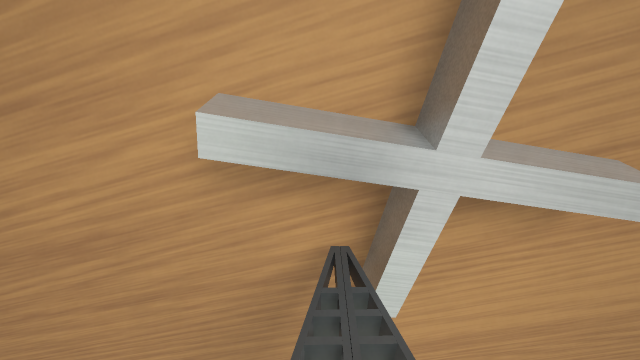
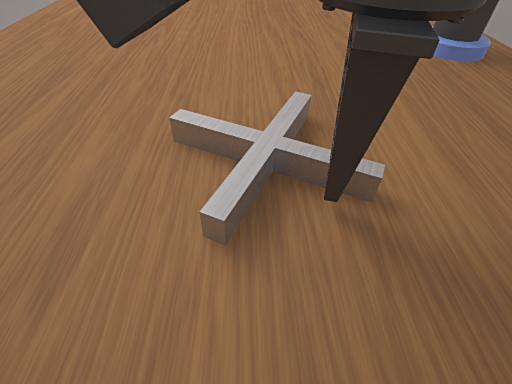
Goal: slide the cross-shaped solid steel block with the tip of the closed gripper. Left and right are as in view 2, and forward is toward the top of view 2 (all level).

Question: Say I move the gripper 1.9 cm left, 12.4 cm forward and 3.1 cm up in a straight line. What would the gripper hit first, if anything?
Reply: The cross-shaped solid steel block
